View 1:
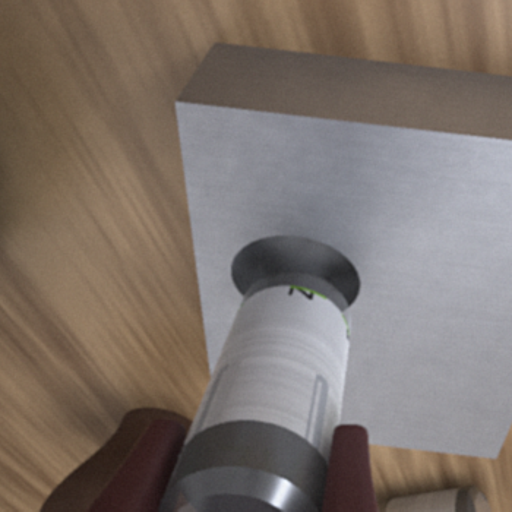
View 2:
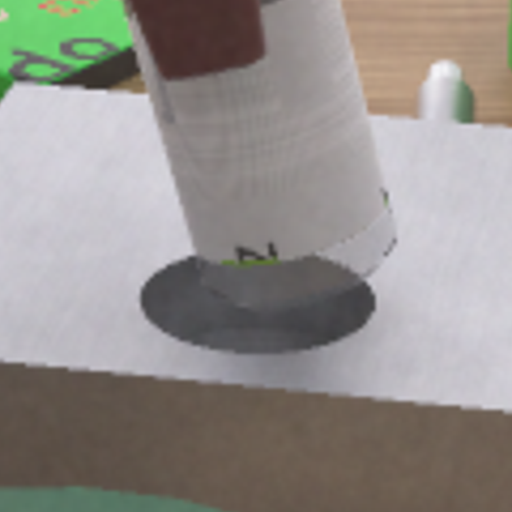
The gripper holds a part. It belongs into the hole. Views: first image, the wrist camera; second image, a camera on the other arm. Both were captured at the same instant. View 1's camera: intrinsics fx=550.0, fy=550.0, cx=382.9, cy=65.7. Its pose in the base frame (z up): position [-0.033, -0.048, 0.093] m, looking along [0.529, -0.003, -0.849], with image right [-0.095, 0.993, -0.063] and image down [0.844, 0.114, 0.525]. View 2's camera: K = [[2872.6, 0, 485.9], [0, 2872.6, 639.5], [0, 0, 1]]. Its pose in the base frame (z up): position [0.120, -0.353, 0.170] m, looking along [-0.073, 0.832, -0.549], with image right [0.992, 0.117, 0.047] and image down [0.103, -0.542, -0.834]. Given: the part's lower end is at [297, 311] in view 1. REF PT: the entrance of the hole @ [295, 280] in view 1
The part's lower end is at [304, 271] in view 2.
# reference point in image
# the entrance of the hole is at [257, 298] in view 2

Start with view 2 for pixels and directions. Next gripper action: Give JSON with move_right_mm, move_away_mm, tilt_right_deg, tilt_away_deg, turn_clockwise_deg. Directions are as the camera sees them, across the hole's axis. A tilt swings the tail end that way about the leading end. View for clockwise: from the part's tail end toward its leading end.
{"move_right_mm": -5.3, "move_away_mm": -0.2, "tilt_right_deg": 15, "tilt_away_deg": -3, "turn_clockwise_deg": 0}
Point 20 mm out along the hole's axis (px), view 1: [273, 377]
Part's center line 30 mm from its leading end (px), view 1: [261, 450]
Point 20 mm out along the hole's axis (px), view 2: [258, 136]
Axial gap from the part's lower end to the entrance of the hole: 3 mm
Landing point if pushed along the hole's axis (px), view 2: [304, 299]
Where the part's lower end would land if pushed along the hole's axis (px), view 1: [300, 296]
